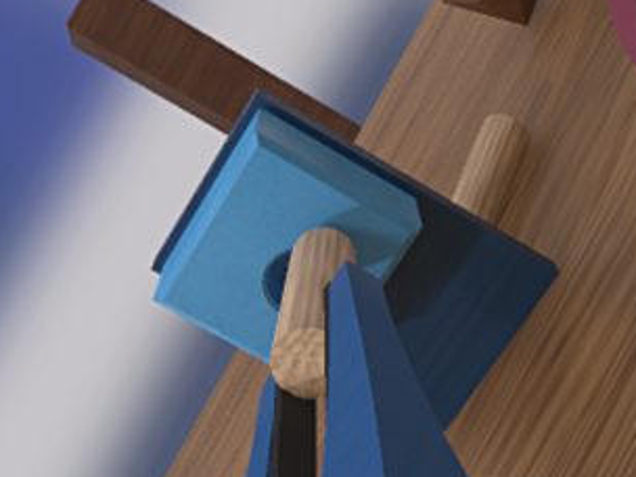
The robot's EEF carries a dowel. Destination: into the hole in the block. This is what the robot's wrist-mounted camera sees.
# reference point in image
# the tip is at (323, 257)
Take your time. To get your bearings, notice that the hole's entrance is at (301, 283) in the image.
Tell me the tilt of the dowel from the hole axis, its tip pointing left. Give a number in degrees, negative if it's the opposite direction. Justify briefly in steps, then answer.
Tip at (323, 257)
30 mm back along its center line: (313, 334)
If it were straight, that would be at (325, 332)
The difference has a component of 11.8 px left
At about 7.04 px/mm, that's 11.8 / 7.04 = 1.7 mm
Its tail end leans asin(1.7 / 30) = 3° that way, so its tip points right
Answer: -3
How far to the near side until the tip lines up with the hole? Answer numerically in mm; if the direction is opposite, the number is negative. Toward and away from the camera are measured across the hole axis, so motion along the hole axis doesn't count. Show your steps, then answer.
Tip at (323, 257), hole at (301, 283)
Gap along the axis ≈ 3.1 mm
Pushed straight in, it lands at (323, 251)
Its miss has a component of 32.5 px to the near side
Scale that way ≈ 5.52 px/mm
Offset = 32.5 / 5.52 = 5.9 mm
Answer: -5.9
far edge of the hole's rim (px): (301, 315)
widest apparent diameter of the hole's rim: 70 px
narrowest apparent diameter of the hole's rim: 65 px
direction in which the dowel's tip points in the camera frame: [0.06, -0.34, 0.94]
